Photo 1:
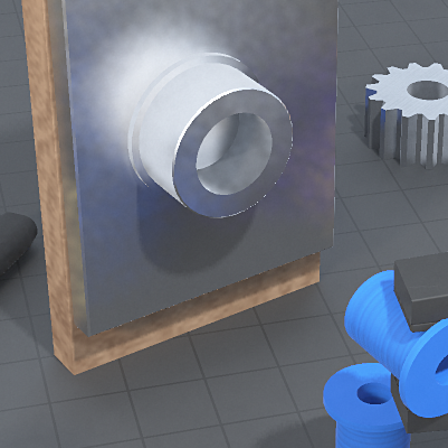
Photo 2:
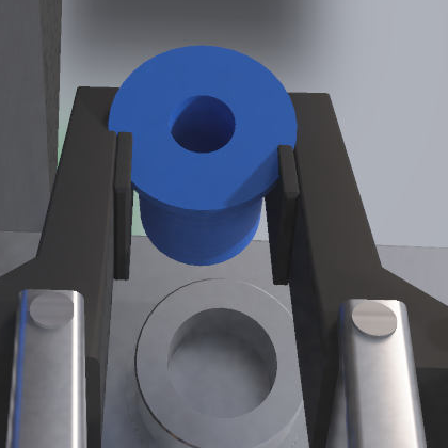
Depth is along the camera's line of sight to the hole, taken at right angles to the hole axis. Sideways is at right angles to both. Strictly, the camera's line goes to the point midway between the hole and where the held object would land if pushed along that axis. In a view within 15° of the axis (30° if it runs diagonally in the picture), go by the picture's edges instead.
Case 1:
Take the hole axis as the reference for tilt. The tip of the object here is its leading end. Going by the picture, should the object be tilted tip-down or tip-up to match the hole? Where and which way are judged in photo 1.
tip-down
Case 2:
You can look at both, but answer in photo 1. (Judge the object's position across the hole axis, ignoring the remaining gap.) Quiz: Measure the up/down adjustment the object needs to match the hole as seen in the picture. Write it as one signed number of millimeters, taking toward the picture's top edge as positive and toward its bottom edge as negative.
+7.8 mm
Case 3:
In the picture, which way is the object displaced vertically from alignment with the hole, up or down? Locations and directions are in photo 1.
Down
